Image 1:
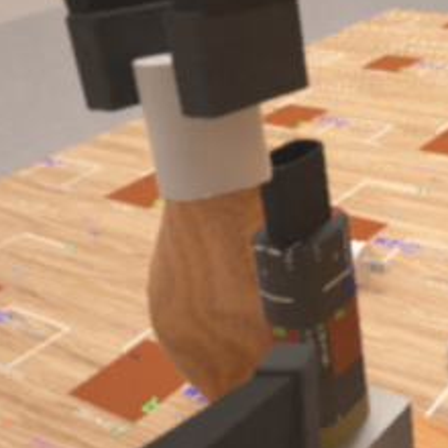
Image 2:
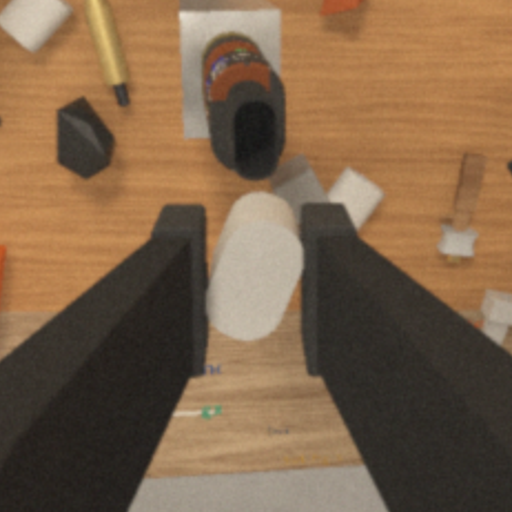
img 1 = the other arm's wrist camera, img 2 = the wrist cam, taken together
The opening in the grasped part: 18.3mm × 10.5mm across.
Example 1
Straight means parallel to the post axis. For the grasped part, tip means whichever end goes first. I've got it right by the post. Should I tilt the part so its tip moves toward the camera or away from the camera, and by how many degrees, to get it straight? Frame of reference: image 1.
Tip away from the camera, 8°
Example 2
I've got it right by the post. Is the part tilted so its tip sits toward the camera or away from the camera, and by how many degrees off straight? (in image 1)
Tip toward the camera, 8°
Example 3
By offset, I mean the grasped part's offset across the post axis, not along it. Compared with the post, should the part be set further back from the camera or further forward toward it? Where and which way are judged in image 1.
Further back
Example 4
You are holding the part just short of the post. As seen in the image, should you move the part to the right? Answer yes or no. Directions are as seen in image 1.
Yes
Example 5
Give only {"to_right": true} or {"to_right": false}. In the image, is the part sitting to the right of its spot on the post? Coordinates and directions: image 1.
{"to_right": false}
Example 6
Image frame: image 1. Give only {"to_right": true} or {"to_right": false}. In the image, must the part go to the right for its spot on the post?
{"to_right": true}
